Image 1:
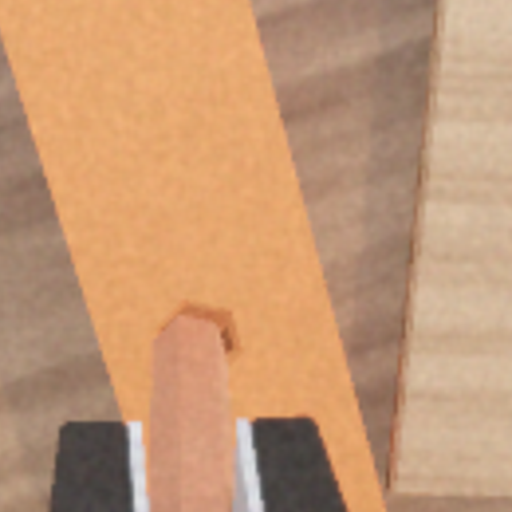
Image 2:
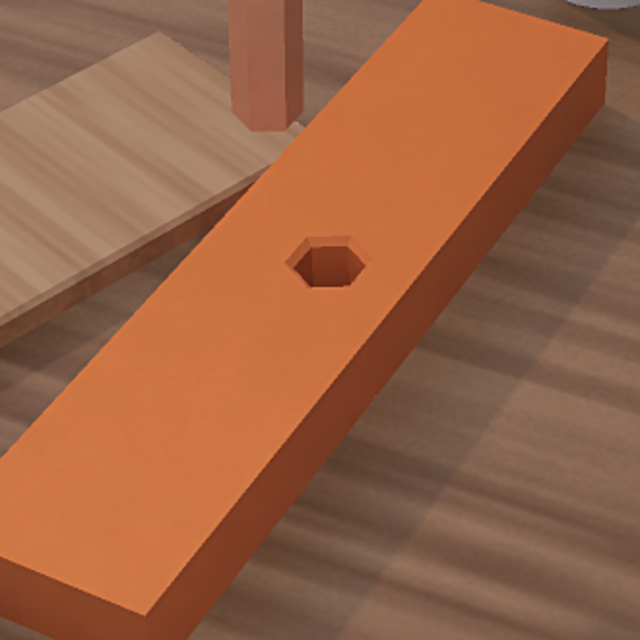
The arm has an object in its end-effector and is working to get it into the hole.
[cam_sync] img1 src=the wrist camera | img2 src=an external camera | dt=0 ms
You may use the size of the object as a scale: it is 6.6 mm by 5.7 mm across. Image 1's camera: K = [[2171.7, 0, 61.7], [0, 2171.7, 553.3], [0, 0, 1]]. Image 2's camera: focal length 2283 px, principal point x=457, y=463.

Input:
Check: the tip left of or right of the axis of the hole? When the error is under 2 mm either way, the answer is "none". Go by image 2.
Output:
Left
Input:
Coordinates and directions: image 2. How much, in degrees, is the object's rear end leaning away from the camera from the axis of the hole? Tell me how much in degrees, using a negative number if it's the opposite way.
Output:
+1
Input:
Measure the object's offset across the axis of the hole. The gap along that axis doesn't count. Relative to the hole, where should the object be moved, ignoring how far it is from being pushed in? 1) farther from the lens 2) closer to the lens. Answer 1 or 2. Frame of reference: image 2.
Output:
1
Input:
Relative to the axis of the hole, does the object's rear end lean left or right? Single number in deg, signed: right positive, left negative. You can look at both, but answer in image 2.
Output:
+2
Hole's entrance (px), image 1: x=197, y=342
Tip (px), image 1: x=189, y=347
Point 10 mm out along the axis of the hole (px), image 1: x=200, y=379
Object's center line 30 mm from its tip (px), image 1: x=193, y=503
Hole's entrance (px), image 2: x=329, y=261
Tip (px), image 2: x=267, y=114
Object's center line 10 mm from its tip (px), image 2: x=265, y=23
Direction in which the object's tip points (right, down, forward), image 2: [-0.04, 0.71, 0.70]
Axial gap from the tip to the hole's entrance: 23.6 mm
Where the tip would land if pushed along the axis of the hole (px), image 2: x=281, y=306
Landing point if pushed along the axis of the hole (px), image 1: x=181, y=261
